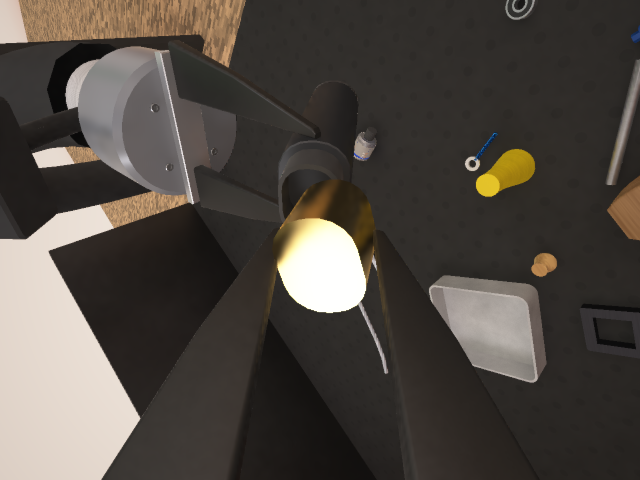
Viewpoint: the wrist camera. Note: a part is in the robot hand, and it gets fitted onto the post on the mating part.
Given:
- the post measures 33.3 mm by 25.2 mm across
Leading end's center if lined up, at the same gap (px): (307, 209)

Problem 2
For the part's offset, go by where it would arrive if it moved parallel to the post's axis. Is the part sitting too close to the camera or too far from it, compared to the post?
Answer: Too far

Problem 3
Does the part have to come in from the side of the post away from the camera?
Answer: Yes

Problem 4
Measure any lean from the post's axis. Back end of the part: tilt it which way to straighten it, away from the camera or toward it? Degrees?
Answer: Away from the camera, 3°

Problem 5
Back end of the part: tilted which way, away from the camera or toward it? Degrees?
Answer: Toward the camera, 3°

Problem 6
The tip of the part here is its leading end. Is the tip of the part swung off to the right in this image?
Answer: Yes.

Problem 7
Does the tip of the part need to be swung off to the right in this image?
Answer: No.
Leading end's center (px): (338, 222)
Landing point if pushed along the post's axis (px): (338, 216)
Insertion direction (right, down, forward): [0.12, -0.57, 0.81]
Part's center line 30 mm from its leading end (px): (320, 265)

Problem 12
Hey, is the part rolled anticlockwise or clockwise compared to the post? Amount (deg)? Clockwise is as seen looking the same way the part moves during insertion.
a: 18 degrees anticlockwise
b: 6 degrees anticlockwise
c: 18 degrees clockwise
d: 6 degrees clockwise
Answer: a

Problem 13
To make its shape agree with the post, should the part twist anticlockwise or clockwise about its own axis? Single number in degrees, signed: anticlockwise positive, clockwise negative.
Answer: -18
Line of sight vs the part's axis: 30 degrees
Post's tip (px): (309, 203)

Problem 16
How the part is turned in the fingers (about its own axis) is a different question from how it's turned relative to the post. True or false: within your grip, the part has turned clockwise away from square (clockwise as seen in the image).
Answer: False
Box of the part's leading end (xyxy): [299, 179, 376, 261]

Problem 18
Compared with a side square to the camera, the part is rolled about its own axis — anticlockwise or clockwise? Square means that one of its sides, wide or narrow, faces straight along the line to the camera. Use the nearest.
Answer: Anticlockwise
